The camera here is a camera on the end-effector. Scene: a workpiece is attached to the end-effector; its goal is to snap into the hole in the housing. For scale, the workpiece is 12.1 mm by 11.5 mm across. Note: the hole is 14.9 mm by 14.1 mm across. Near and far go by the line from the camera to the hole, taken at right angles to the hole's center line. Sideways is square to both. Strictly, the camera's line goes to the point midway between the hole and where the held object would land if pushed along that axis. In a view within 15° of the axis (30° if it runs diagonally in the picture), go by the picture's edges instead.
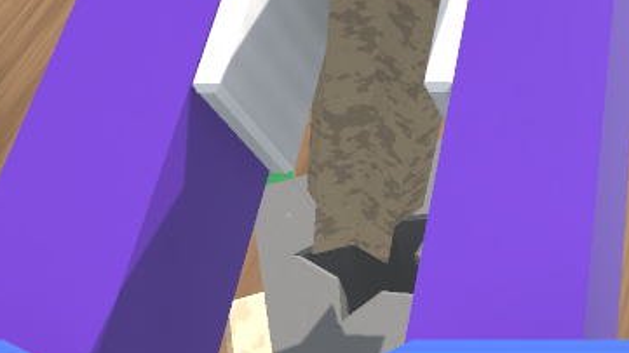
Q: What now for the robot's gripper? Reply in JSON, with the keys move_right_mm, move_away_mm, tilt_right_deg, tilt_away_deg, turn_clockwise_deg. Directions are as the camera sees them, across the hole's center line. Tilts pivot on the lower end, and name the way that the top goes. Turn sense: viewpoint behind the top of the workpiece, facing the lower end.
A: {"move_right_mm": 0.0, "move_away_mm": -0.7, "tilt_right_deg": -11, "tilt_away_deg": 2, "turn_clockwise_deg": -22}
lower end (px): (361, 214)
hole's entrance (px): (373, 254)
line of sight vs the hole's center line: 25 degrees
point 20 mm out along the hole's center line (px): (347, 171)
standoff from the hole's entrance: 8.9 mm
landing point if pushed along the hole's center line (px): (372, 248)
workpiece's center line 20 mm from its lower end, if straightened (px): (331, 120)
